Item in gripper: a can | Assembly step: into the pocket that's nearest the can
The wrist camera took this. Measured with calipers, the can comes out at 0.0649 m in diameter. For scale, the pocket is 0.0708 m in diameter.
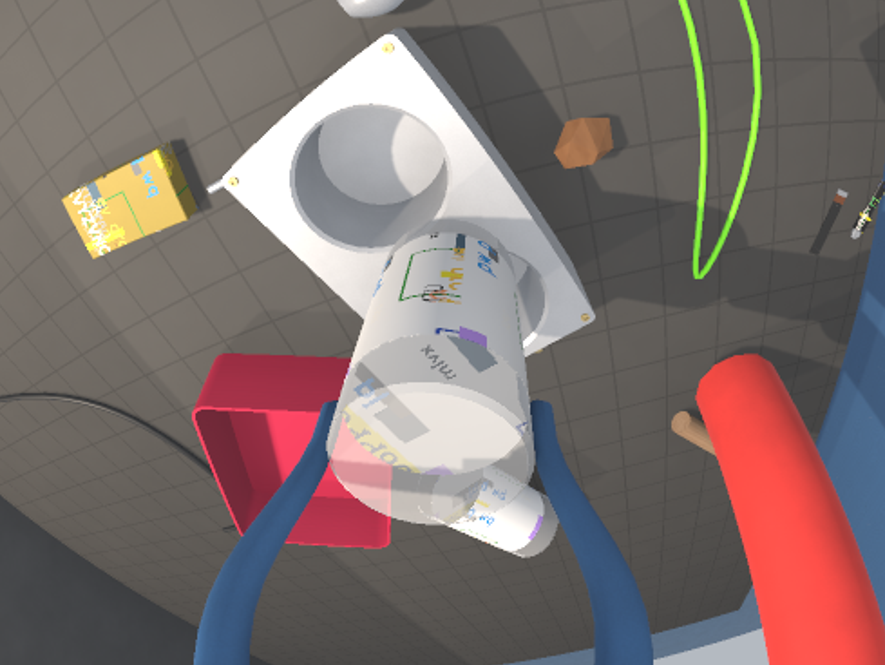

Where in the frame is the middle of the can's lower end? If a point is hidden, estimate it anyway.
[449, 278]
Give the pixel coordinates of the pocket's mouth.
[480, 309]
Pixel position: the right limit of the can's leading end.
[510, 274]
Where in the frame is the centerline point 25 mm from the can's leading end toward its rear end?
[446, 303]
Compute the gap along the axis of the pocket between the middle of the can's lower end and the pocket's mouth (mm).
4
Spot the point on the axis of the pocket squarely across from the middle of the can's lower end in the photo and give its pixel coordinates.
[480, 313]
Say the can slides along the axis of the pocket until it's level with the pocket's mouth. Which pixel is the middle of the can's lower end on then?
[449, 274]
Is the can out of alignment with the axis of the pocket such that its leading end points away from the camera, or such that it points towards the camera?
away
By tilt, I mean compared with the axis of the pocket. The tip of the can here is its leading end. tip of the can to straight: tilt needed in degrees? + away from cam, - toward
-4.2°
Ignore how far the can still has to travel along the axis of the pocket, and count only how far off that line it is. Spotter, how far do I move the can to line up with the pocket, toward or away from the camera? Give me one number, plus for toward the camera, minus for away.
-24 mm
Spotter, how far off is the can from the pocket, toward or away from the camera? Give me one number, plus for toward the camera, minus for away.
+24 mm
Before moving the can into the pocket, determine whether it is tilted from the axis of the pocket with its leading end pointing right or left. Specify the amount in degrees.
4.2° right
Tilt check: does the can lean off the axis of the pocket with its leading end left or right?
right
